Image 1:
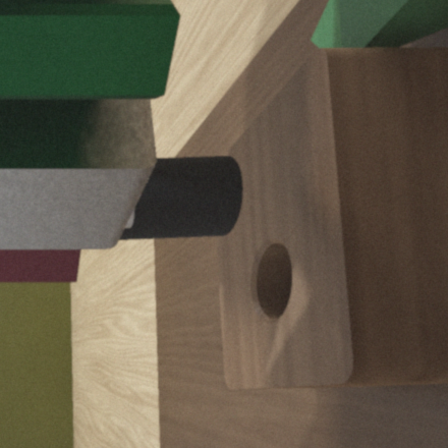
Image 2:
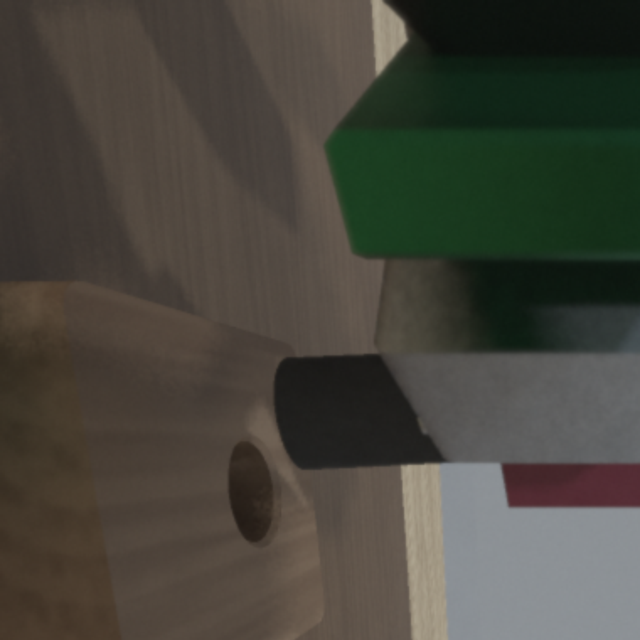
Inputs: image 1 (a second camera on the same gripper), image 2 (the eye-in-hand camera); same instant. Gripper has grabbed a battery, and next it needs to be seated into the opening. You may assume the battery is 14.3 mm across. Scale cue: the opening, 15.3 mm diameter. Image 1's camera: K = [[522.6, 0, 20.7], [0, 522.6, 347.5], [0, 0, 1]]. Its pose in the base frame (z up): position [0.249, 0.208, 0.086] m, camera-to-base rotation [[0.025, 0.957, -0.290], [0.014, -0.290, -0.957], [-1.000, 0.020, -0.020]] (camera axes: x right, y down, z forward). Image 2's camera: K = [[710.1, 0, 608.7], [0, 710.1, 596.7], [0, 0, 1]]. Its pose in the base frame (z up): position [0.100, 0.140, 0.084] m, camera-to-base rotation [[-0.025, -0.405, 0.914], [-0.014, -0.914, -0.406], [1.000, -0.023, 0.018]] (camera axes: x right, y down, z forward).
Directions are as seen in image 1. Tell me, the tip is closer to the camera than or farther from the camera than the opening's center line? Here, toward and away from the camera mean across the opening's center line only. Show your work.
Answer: Image 1: tip at (226, 196), opening at (269, 281)
Image 2: tip at (294, 415), opening at (256, 492)
Let g be the gap along the axis, d the offset away from image 1's camera, and s the offset downward in image 1
s ≈ -16.2 mm
In image 1 it looks 7.8 mm out along the axis: 0.89 g + 0.45 d + 0.03 s = 7.8
In image 2 it looks -9.9 mm across the axis (down is positive): 0.97 d + 0.23 s = -9.9
Solving: g = 12.5 mm, d = -6.4 mm
Answer: closer
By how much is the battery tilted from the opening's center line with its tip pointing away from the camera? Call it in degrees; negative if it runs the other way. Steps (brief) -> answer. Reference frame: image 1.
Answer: If it were straight, the battery would be seen about 68° from end-on
It's seen about 66° from end-on
Its back end leans 68 - 66 = 2° closer to the camera, so its tip points farther from the camera
Answer: 2
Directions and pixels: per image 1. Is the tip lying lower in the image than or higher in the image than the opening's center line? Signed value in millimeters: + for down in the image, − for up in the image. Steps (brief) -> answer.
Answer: Tip at (226, 196), opening at (269, 281)
Gap along the axis ≈ 12.5 mm
Pushed straight in, it lands at (293, 195)
Its miss has a component of 85.5 px up in the image
Scale that way ≈ 5.27 px/mm
Offset = 85.5 / 5.27 = 16.2 mm
Answer: -16.2
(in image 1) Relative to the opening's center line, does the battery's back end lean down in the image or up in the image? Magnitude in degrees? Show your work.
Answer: Tip at (226, 196)
10 mm back along its center line: (173, 198)
If it were straight, that would be at (172, 197)
The difference has a component of 1.4 px down in the image
At about 5.64 px/mm, that's 1.4 / 5.64 = 0.2 mm
Its back end leans asin(0.2 / 10) = 1° that way, so its tip points up in the image
Answer: down, 1°
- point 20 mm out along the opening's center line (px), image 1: (171, 283)
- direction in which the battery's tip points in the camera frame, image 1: [1.00, -0.05, 0.05]
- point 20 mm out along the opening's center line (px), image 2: (388, 489)
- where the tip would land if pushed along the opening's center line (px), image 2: (198, 416)
